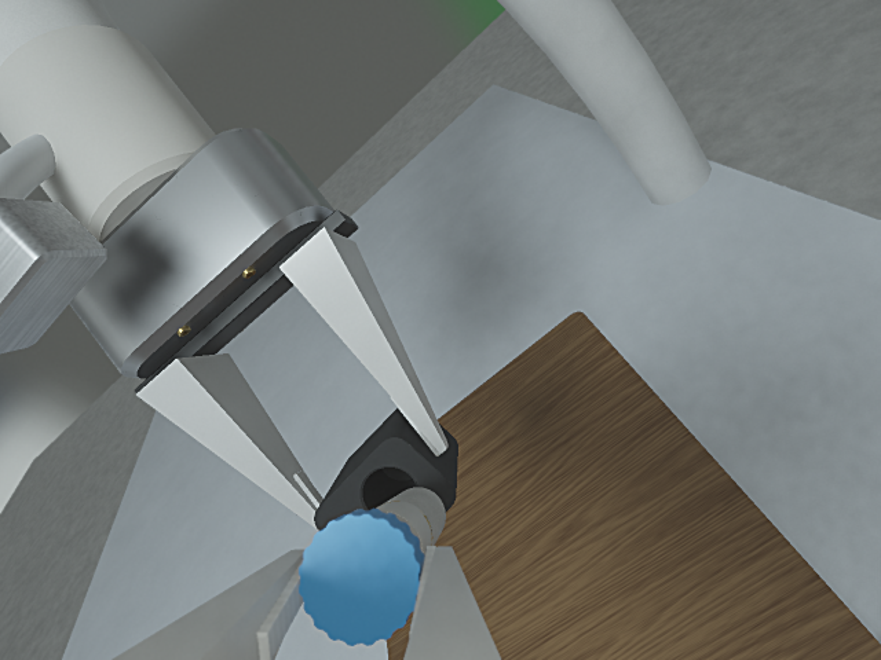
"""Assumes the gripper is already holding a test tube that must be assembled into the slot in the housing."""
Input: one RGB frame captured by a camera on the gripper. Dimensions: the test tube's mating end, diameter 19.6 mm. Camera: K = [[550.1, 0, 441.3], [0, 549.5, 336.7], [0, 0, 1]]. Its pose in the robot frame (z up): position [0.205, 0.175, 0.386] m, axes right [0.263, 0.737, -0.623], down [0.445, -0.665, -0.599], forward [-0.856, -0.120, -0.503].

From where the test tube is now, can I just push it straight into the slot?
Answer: Not yet. Swing the test tube's rear end 7° right and 16° to the far side, pivoting on its leading end. Shift the test tube 11.7 mm left and 0.7 mm to the near side. Then slide it straight in.

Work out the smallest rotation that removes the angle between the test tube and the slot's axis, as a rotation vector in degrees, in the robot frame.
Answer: [4, 15, -9]

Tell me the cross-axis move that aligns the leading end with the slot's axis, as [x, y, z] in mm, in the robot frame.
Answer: [-4.6, -5.8, 9.1]

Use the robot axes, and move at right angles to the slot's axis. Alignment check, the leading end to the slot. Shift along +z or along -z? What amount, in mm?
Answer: +z, 9.1 mm

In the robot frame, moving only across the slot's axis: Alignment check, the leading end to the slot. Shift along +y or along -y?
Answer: -y

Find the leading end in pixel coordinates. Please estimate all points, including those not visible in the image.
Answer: (418, 515)

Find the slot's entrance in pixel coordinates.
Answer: (389, 495)

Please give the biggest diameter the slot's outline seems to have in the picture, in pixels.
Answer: 56 px

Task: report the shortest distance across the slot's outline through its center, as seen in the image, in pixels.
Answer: 53 px

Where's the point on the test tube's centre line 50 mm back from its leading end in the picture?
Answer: (392, 542)

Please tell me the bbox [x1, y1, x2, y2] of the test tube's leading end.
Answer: [393, 490, 443, 541]

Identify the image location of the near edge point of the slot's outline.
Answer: (396, 469)

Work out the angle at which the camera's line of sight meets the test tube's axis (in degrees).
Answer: 11°

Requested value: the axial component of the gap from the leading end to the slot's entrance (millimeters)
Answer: 8.8 mm

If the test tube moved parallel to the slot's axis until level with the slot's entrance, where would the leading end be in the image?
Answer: (420, 504)

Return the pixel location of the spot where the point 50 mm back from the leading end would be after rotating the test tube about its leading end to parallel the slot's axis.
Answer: (401, 602)

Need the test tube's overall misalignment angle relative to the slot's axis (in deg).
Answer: 18°
